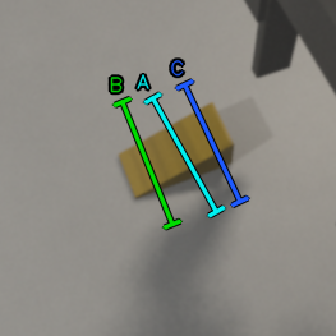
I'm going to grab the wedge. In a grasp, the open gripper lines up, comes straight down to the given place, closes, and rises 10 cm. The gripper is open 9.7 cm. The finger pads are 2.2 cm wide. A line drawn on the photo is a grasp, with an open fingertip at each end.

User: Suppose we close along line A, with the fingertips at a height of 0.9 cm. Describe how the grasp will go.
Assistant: It's held firmly, and lifts cleanly.
